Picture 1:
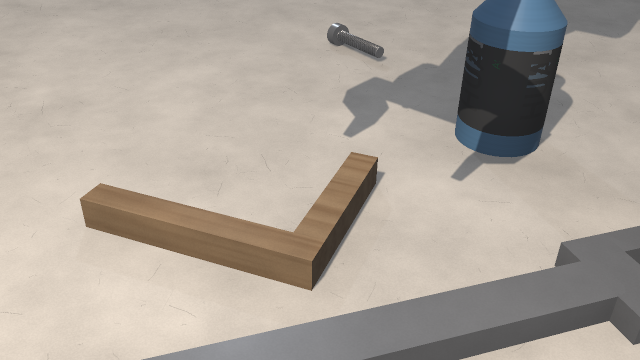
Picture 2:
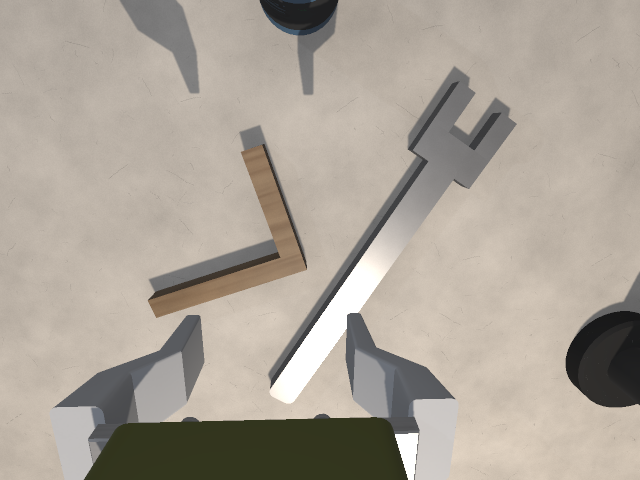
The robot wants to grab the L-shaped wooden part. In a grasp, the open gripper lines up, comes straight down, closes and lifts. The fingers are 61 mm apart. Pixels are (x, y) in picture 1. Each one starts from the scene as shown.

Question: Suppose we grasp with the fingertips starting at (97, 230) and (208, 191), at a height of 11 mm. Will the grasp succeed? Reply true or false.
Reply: true

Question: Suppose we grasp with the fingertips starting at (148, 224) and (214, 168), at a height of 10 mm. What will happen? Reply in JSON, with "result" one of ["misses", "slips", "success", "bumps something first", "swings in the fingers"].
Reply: {"result": "bumps something first"}

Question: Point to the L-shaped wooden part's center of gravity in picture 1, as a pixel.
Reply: (257, 221)
